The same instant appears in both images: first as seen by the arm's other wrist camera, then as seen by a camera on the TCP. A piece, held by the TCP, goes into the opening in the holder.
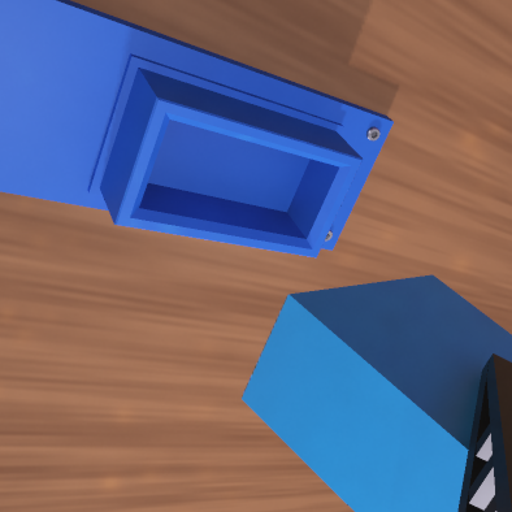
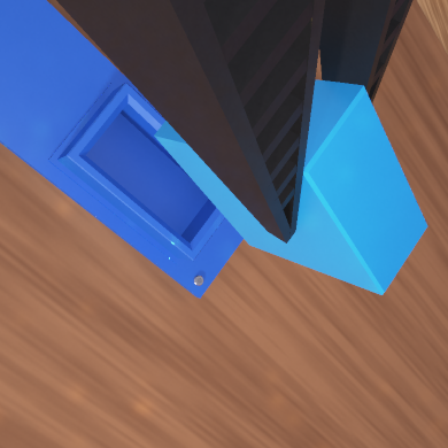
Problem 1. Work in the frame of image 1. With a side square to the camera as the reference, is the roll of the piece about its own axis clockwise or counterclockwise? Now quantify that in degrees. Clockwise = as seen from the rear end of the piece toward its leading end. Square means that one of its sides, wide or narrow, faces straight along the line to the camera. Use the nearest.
counterclockwise, 31°

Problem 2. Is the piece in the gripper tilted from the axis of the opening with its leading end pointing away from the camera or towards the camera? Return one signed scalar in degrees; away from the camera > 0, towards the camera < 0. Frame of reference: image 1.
-15

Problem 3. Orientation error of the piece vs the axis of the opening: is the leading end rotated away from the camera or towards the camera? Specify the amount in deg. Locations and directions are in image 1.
towards, 15°

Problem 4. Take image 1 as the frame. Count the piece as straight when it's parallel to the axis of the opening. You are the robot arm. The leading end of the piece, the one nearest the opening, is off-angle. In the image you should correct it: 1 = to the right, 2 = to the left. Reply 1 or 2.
1

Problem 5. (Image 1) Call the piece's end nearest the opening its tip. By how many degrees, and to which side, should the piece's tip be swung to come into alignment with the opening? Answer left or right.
13 degrees, right

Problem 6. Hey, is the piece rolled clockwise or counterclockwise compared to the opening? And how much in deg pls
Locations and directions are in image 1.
0°
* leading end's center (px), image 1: (345, 327)
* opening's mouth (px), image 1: (248, 189)
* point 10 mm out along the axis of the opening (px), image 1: (262, 209)
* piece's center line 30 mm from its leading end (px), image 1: (456, 422)
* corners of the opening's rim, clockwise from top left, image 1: (172, 122), (342, 170), (309, 242), (140, 212)
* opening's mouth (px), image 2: (162, 176)
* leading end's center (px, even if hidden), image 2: (228, 164)
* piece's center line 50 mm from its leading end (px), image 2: (367, 200)
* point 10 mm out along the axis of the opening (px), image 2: (171, 174)
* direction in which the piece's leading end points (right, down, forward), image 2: [-0.72, -0.35, 0.60]
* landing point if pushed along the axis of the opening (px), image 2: (162, 175)
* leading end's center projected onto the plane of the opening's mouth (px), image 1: (248, 188)

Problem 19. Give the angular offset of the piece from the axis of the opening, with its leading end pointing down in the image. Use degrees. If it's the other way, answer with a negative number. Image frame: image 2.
-15
